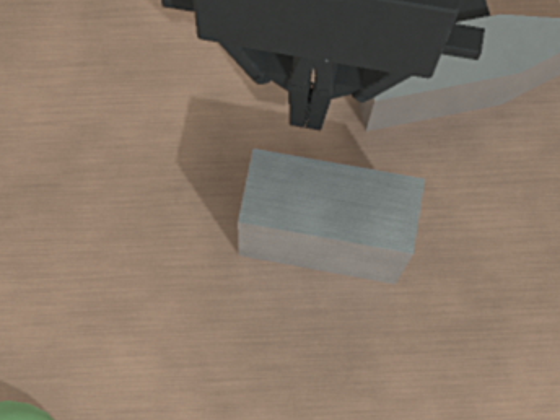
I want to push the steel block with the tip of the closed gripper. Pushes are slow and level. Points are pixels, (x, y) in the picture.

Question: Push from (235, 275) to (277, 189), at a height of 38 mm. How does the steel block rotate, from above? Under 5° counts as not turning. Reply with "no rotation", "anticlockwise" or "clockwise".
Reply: clockwise
